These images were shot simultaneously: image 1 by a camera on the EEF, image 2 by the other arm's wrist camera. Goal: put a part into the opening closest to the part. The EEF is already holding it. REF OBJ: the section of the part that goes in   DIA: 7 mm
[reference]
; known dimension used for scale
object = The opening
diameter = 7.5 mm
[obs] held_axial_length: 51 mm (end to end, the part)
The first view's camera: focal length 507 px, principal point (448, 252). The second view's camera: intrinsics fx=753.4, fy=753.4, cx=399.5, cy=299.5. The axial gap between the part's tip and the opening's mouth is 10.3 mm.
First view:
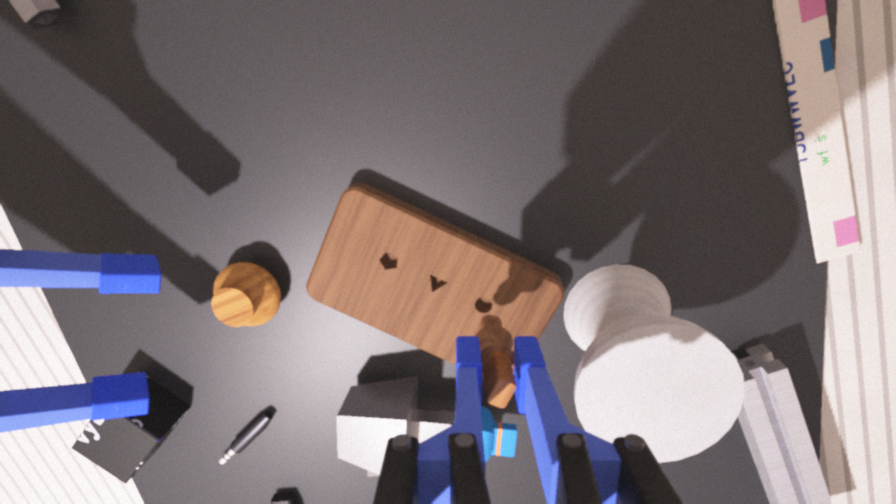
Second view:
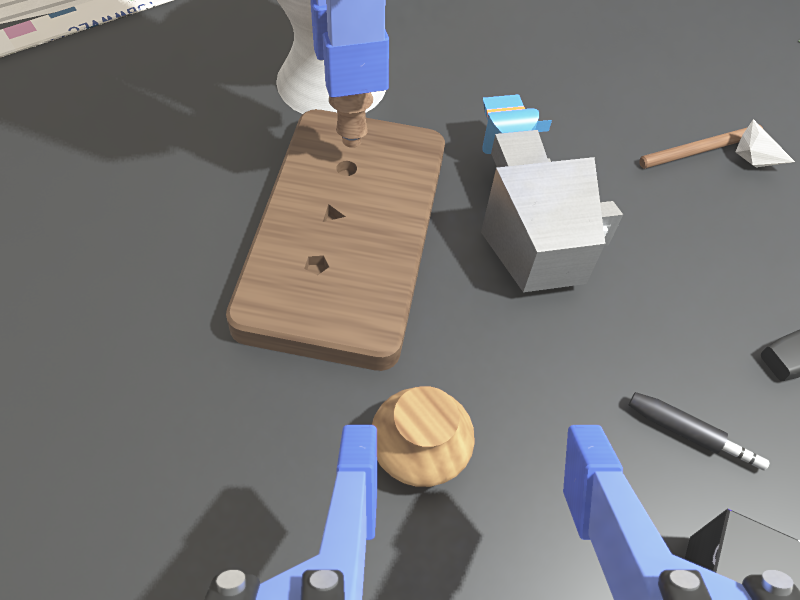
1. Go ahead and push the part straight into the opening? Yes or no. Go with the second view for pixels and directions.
No. Tilt the part's back end 5° closer to the camera, pivoting on its tip. Shift the part 1.9 mm left and 3.2 mm closer to the camera. Then slide it straight in.
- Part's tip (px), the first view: (489, 321)
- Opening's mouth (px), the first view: (483, 305)
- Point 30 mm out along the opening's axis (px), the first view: (481, 339)
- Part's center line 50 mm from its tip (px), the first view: (501, 393)
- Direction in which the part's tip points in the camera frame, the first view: [0.00, -0.32, 0.95]
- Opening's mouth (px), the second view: (346, 168)
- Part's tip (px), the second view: (352, 141)
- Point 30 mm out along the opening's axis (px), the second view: (346, 104)
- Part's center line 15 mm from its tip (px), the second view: (351, 106)
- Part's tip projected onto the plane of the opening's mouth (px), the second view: (352, 161)
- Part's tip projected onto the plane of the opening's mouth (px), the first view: (489, 310)
